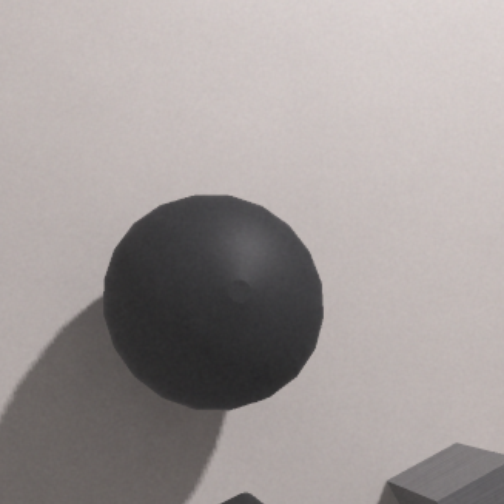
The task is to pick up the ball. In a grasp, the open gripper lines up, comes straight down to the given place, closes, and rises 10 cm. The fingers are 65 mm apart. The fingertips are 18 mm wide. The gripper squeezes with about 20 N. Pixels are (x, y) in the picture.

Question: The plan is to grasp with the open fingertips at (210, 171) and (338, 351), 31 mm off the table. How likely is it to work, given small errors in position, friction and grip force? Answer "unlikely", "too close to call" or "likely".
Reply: too close to call
